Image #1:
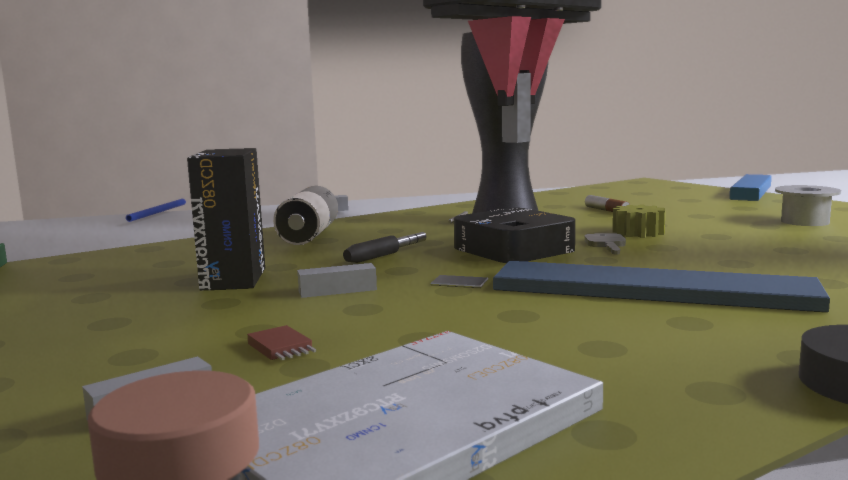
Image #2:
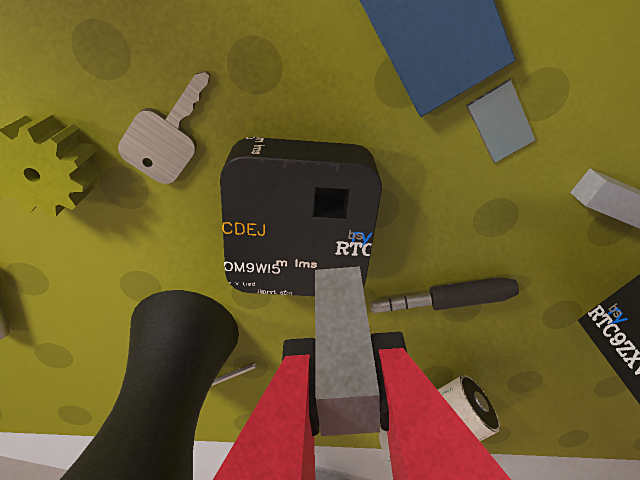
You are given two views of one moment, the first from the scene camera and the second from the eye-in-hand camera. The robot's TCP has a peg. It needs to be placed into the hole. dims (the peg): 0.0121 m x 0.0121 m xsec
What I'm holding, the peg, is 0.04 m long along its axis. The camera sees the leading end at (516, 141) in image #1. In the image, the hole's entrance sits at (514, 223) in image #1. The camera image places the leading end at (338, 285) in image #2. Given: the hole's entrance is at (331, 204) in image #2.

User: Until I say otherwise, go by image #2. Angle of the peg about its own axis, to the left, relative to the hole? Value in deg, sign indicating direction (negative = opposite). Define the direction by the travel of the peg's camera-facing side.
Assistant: +9.3
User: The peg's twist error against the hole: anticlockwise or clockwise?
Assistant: The twist error is anticlockwise.
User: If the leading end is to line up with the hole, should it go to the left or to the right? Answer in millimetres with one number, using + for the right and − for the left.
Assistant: 0
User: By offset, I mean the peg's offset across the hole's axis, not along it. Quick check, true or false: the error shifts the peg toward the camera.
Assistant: True
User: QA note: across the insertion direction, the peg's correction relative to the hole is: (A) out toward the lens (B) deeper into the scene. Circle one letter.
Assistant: B
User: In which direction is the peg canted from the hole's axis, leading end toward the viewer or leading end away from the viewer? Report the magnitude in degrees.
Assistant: Toward, 0.4°
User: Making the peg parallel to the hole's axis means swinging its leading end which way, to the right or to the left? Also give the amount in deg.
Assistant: 0.0°
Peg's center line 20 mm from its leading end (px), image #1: (516, 108)
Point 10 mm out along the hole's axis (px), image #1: (514, 207)
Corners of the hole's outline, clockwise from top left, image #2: (316, 188), (349, 190), (346, 219), (313, 217)
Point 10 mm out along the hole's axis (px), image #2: (332, 217)
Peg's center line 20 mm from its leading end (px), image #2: (342, 339)
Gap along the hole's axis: 51 mm
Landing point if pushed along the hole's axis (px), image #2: (331, 199)
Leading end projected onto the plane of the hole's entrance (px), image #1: (516, 223)
